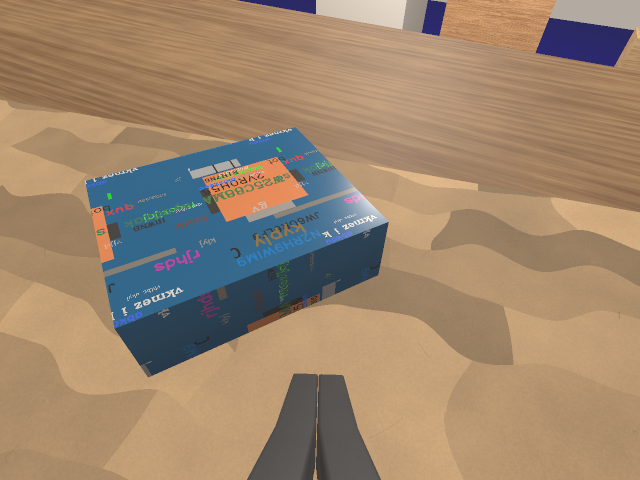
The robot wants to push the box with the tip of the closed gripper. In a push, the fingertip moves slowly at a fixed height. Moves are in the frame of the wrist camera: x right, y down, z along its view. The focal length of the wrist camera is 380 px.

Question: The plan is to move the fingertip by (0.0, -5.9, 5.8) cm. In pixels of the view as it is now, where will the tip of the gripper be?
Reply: (318, 216)

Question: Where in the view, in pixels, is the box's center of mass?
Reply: (235, 229)

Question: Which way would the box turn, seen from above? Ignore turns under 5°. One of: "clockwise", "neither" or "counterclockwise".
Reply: counterclockwise

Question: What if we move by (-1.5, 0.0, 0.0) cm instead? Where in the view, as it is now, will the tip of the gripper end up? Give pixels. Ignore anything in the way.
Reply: (270, 392)

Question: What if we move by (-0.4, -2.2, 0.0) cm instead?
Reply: (306, 322)

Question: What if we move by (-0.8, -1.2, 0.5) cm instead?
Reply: (293, 348)
